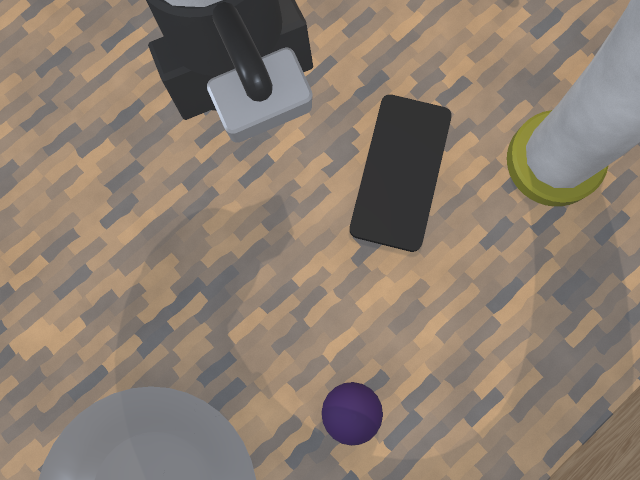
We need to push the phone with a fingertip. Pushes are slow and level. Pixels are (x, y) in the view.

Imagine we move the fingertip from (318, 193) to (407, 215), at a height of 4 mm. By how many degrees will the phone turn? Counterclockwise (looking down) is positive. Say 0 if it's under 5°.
34
